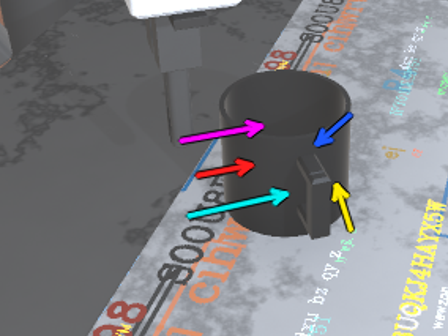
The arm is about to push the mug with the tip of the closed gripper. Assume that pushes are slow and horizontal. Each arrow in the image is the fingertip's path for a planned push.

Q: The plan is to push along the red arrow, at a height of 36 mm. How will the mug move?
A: It slides along with almost no turn.
